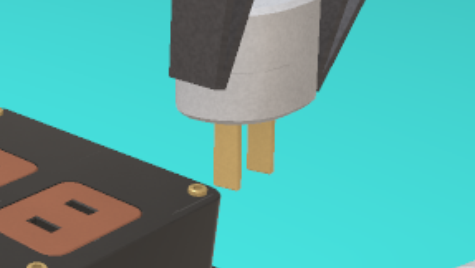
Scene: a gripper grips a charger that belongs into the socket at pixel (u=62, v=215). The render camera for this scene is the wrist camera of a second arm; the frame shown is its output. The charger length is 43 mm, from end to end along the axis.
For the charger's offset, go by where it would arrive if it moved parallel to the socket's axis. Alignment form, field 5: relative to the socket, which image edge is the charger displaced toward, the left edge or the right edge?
Right edge
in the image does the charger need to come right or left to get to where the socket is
left
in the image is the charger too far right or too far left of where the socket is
too far right
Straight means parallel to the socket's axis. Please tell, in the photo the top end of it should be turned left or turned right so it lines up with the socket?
right
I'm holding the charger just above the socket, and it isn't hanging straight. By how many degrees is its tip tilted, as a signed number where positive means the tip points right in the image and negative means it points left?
6.0°
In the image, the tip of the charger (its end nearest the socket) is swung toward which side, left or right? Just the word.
right
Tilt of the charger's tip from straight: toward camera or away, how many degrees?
Toward, 4.3°
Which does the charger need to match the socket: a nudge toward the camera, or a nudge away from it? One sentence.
It needs a nudge toward the camera.
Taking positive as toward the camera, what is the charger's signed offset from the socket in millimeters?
-12.0 mm
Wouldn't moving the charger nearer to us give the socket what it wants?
Yes
